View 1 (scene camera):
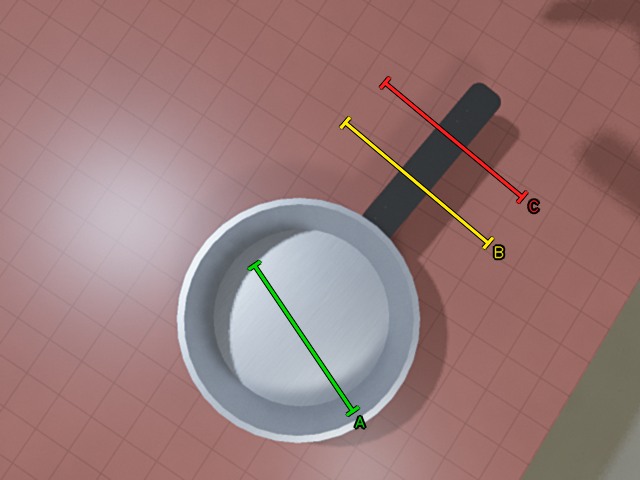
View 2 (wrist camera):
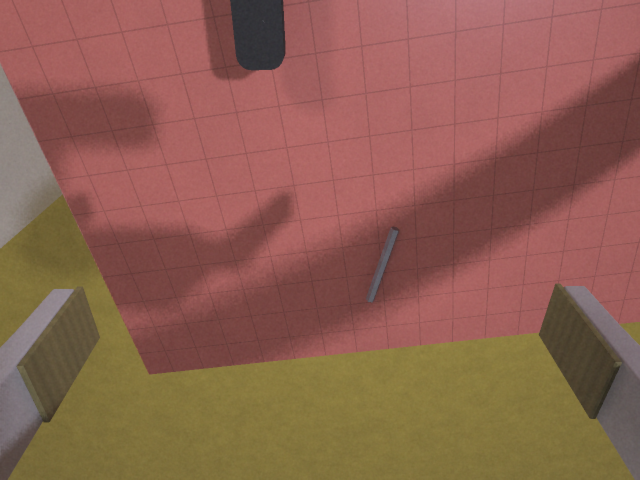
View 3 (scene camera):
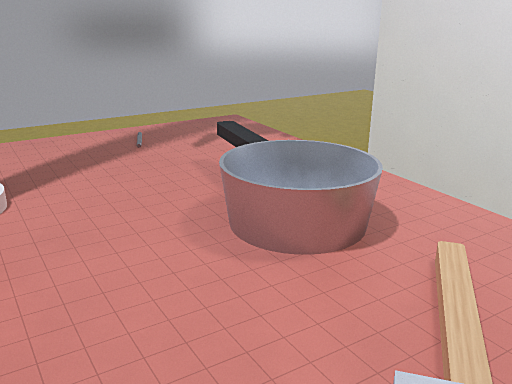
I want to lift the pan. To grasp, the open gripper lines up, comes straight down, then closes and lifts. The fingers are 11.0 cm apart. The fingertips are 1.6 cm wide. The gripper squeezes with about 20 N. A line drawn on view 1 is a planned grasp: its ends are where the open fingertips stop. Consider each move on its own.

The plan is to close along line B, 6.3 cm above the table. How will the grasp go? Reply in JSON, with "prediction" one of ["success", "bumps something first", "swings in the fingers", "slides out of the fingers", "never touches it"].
{"prediction": "never touches it"}

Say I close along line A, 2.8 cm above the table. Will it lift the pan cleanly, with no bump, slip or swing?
No.
